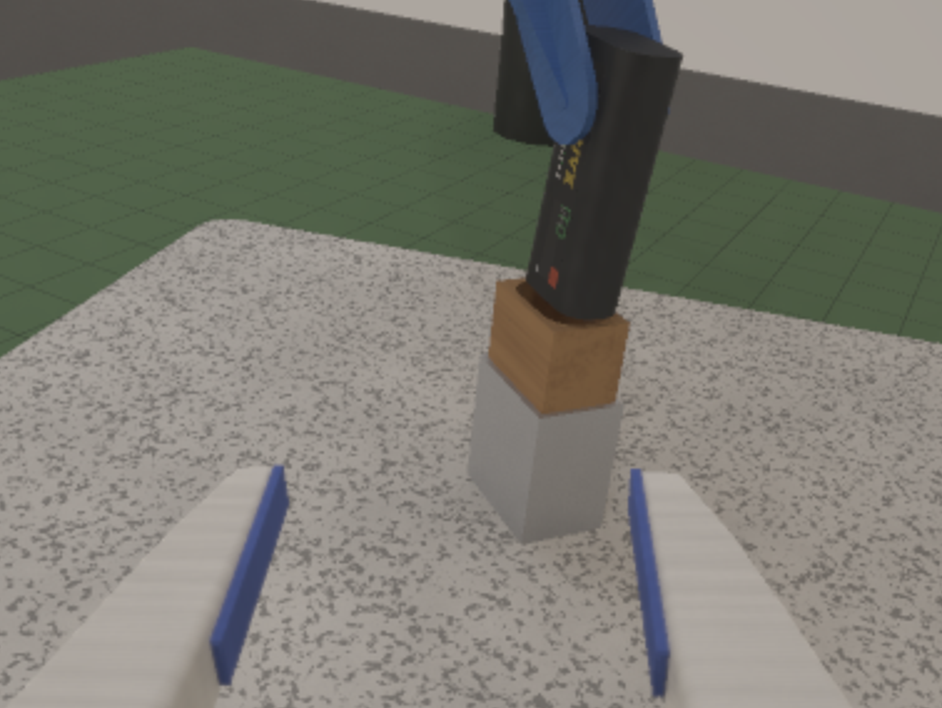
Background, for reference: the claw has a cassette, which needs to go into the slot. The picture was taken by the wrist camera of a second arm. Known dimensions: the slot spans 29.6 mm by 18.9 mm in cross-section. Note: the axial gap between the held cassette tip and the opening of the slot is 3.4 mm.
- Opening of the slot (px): (561, 301)
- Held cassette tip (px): (569, 294)
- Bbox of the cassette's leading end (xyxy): [525, 271, 615, 319]
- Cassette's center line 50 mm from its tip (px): (613, 111)
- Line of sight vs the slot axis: 66 deg
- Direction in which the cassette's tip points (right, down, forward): [-0.16, 0.86, 0.49]
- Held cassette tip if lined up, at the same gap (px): (562, 289)
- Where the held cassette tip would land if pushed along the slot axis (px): (568, 306)

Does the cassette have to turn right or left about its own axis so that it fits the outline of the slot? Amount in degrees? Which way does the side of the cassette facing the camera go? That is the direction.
Left, 1 deg

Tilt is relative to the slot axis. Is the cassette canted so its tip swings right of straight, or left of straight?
Left

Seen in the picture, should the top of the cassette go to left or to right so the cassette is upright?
left
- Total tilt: 4 deg
